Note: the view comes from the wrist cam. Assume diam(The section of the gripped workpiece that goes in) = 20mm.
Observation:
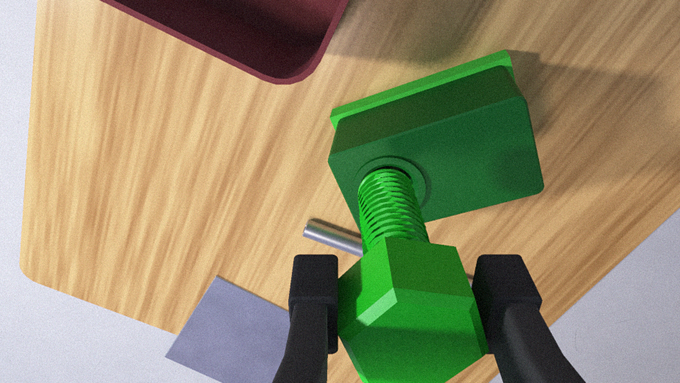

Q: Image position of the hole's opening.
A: [389, 189]
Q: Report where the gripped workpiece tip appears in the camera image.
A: [385, 192]
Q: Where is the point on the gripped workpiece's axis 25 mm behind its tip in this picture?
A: [393, 234]
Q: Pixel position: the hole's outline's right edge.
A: [413, 190]
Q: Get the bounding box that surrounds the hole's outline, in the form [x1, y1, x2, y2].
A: [364, 168, 413, 209]
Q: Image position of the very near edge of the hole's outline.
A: [390, 168]
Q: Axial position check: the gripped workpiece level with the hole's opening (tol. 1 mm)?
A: no
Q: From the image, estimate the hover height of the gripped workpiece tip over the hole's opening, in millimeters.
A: 32
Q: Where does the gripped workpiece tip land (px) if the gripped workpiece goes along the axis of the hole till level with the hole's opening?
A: [387, 150]
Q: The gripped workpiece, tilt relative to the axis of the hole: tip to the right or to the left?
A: left
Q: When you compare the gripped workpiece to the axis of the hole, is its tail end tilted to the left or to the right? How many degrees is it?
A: 7° right
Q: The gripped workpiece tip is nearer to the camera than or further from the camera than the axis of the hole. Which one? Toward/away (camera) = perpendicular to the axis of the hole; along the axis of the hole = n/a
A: nearer
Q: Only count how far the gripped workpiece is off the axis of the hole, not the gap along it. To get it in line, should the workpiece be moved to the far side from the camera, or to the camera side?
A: To the far side from the camera, 19 mm.
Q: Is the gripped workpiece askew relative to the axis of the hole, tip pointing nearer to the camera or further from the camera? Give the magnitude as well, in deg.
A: 1° further
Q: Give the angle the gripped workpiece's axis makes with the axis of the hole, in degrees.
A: 7
